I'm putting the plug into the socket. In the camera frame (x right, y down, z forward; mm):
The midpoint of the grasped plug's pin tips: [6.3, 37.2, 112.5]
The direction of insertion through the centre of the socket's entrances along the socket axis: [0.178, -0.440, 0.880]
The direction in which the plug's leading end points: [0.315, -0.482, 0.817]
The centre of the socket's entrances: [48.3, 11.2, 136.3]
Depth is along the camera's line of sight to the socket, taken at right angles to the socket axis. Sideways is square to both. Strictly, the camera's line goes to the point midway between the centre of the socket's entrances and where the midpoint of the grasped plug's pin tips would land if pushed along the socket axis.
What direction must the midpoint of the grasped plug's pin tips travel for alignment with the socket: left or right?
Right
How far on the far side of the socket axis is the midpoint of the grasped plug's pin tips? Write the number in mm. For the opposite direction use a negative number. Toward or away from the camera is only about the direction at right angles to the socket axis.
8.4
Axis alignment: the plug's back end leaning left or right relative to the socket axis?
Left
